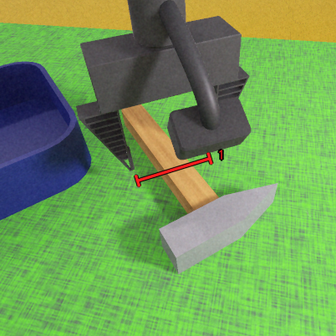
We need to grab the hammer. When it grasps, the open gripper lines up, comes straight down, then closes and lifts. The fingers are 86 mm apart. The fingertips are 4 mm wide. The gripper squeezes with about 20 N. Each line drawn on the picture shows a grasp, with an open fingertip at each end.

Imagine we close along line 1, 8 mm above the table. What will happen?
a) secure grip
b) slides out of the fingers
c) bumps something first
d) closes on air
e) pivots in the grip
e
